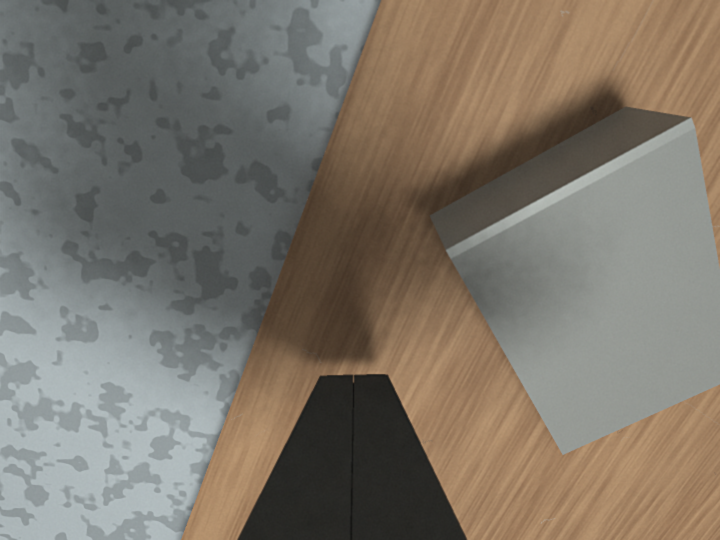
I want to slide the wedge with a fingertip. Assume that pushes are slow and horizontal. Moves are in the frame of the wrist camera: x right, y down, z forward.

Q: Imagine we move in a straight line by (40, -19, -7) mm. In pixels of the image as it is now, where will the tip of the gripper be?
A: (534, 304)

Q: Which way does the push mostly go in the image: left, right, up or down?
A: right

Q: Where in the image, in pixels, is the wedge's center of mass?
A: (586, 277)

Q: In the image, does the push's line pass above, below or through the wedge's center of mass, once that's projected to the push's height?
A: Through it

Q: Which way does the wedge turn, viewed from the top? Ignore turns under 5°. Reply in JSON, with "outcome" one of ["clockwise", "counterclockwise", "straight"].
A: {"outcome": "straight"}

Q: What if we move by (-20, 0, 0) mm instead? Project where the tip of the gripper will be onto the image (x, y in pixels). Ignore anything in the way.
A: (268, 385)
